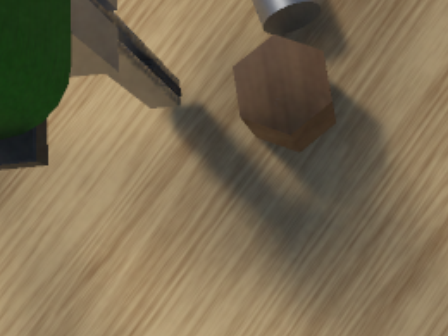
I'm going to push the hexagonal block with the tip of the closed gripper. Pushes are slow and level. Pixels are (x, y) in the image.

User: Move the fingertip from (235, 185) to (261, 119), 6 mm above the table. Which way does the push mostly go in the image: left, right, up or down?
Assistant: up

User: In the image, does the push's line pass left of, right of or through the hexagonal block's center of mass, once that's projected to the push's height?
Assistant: Left of it

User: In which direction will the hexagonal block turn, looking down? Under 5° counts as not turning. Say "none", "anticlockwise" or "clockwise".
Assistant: clockwise
